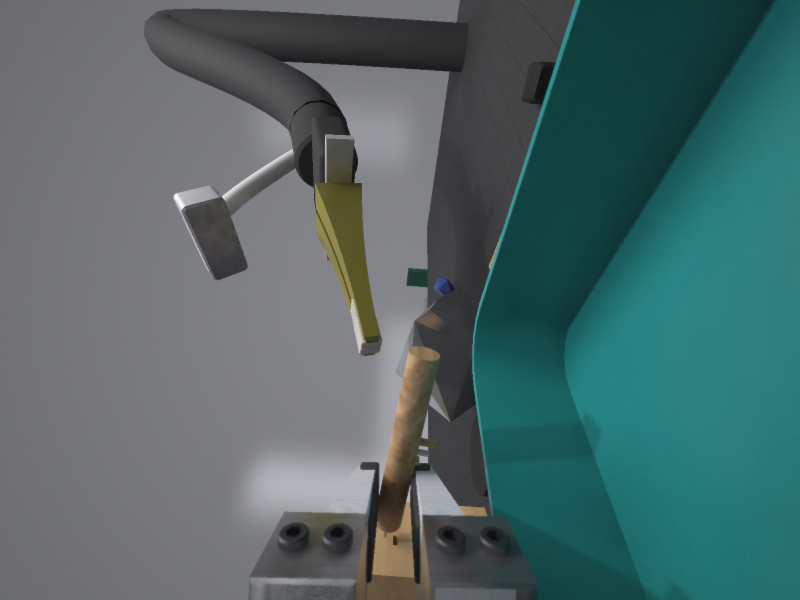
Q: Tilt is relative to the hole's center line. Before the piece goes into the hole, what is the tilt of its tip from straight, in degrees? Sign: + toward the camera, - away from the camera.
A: -10°
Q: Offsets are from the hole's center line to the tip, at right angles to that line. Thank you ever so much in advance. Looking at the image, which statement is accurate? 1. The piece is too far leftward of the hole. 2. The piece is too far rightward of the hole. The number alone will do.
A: 1
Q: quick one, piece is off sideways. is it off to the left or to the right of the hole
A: to the left
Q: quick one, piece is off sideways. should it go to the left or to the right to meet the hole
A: to the right
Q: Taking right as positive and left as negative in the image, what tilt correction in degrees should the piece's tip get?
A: 7°
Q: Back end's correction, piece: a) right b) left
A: b
